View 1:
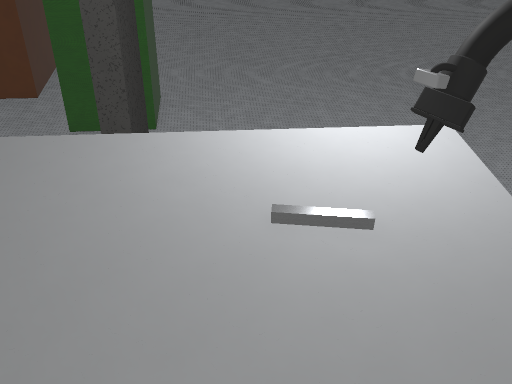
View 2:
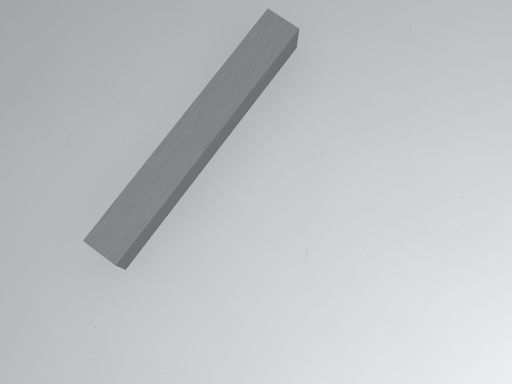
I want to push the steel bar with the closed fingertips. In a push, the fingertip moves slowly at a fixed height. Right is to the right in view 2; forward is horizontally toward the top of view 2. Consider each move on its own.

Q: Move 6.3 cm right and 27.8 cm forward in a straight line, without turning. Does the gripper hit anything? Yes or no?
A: No

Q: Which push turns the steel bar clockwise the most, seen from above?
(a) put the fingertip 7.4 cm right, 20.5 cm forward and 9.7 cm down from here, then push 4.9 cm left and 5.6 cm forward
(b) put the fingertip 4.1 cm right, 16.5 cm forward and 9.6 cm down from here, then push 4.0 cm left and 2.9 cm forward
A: (b)
